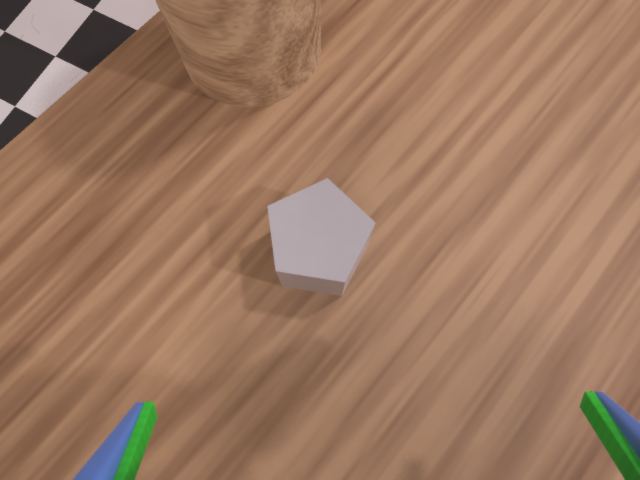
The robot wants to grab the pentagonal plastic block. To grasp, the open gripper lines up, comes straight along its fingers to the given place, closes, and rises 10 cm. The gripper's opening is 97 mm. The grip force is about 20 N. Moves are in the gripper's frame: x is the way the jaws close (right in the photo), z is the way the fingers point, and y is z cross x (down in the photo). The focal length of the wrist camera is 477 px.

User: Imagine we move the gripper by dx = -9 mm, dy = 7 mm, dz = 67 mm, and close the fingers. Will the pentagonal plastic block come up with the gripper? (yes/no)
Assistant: yes

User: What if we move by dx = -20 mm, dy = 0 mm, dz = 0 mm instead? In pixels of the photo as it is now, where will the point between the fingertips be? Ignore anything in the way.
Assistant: (282, 403)

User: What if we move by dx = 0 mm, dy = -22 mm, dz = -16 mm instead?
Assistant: (381, 384)
